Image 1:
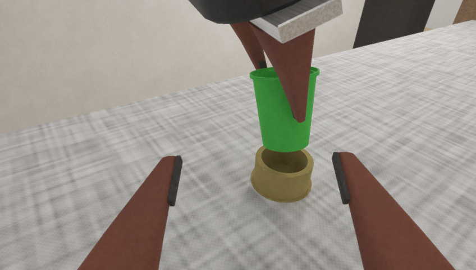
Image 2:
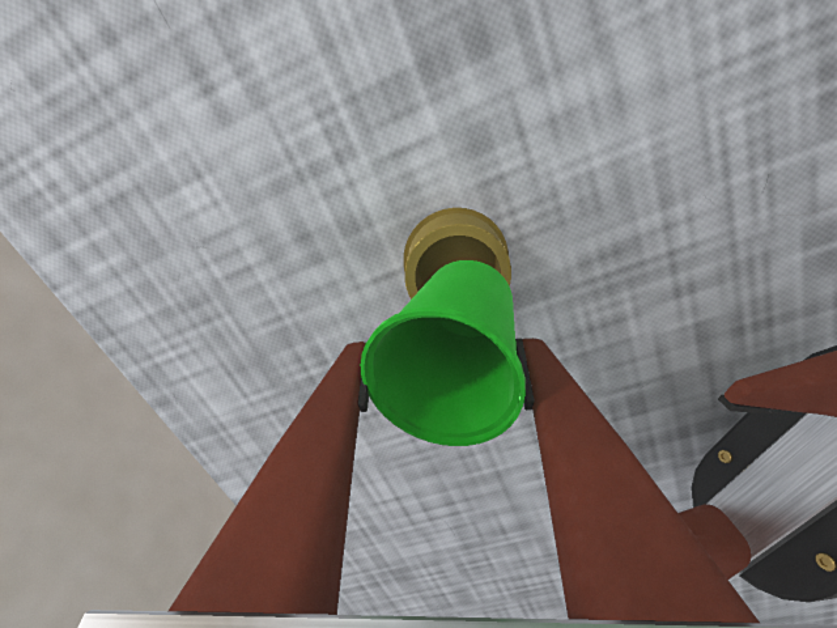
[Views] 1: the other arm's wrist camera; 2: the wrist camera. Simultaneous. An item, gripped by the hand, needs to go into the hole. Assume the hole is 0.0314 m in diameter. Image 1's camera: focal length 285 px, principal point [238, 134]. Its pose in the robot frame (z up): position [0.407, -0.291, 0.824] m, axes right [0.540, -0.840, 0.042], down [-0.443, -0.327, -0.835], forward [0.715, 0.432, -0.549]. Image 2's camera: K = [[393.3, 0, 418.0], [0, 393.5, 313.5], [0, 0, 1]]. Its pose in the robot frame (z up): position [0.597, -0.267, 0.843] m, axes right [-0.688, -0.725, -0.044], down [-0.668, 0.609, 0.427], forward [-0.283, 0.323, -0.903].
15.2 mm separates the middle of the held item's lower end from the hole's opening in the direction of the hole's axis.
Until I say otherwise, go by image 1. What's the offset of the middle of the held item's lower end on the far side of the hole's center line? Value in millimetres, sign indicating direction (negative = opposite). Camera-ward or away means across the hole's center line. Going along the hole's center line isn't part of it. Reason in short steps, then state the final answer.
Image 1: leading end at [285, 142], hole at [284, 157]
Image 2: leading end at [468, 300], hole at [457, 277]
Let g be the gap along the axis, d the offset away from image 1's camera, and s the offset to the right in image 1
s ≈ -1.0 mm
In image 1 it looks 9.8 mm out along the axis: 0.8 g + 0.6 d = 9.8
In image 2 it looks 8.2 mm out along the axis: 0.35 g - 0.56 d - 0.75 s = 8.2
Solving: g = 15.1 mm, d = -3.8 mm
=> -3.8

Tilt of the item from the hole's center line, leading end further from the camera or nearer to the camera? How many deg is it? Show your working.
If it were straight, the item would be seen about 56° from end-on
It's seen about 66° from end-on
Its rear end leans 66 - 56 = 10° further from the camera, so its leading end points nearer to the camera
=> 10° nearer

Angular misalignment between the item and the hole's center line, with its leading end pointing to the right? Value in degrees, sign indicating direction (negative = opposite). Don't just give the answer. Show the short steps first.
Leading end at [285, 142]
30 mm back along its center line: [284, 96]
If it were straight, that would be at [292, 99]
The difference has a component of 8.5 px to the left
At about 1.72 px/mm, that's 8.5 / 1.72 = 4.9 mm
Its rear end leans asin(4.9 / 30) = 9° that way, so its leading end points to the right
=> 9

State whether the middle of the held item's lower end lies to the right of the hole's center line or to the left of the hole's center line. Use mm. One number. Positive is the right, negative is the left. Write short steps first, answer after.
Leading end at [285, 142], hole at [284, 157]
Gap along the axis ≈ 15.2 mm
Pushed straight in, it lands at [282, 161]
Its miss has a component of 1.5 px to the left
Scale that way ≈ 1.51 px/mm
Offset = 1.5 / 1.51 = 1.0 mm
=> -1.0

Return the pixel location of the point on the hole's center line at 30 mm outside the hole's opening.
[290, 119]

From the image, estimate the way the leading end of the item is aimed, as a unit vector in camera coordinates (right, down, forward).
[0.08, 0.93, 0.37]

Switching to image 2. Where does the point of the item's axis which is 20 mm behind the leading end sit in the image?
[457, 331]

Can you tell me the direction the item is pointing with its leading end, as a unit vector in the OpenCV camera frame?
[0.27, -0.48, 0.84]

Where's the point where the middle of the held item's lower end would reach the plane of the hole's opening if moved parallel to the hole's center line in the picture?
[465, 284]

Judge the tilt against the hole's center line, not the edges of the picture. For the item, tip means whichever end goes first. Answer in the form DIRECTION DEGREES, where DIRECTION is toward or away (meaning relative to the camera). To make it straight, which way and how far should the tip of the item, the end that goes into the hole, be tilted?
away 2

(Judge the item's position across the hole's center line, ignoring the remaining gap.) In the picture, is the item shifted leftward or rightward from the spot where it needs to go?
It's shifted rightward.
